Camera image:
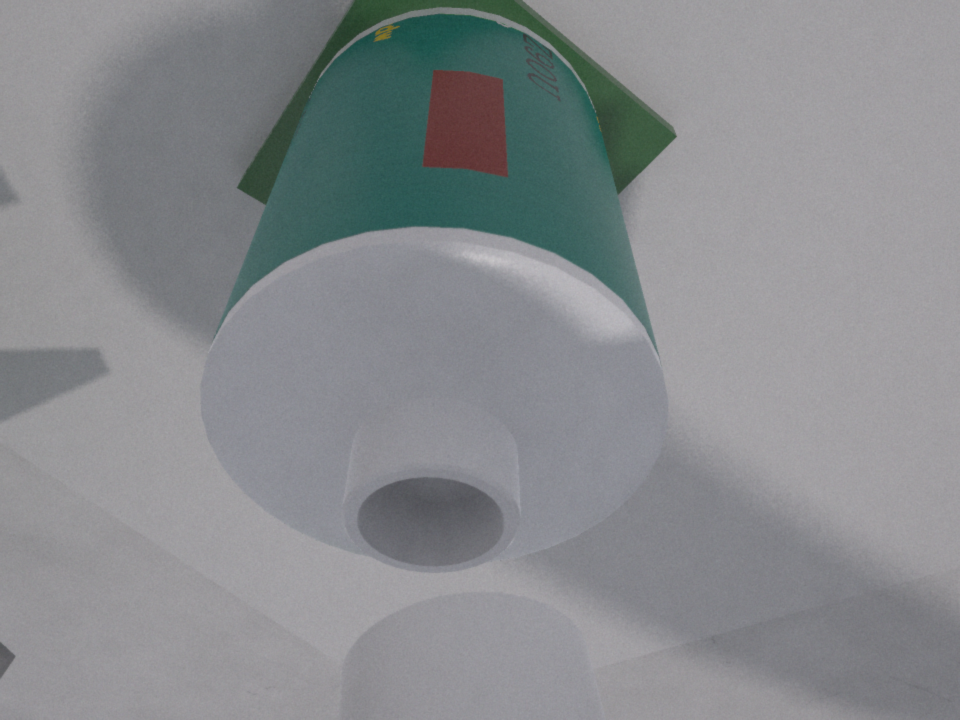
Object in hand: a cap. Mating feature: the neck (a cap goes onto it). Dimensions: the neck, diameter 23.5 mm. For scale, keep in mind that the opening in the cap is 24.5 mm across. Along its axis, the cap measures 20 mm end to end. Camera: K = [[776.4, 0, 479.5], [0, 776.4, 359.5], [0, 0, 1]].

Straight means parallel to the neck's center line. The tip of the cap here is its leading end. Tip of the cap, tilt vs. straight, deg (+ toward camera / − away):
-8°
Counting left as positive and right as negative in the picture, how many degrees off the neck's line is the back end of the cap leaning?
-6°
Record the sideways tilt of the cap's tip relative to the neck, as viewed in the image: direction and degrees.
Left, 6°
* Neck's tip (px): (431, 524)
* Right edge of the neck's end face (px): (516, 527)
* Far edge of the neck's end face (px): (430, 572)
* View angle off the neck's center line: 54°
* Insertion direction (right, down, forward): [0.00, -0.67, 0.74]
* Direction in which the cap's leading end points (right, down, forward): [-0.11, -0.56, 0.82]
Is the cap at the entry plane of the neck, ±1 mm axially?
No
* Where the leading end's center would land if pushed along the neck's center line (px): (468, 524)
